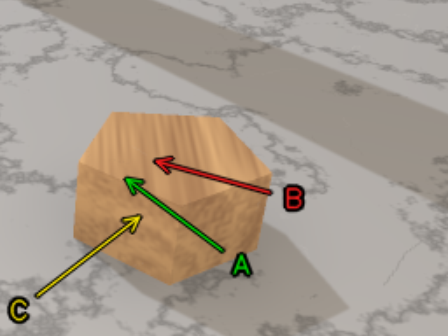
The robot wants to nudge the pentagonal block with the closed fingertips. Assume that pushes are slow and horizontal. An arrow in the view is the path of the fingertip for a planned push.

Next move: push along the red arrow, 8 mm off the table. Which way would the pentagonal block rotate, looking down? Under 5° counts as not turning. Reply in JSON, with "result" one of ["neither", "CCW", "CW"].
{"result": "CCW"}
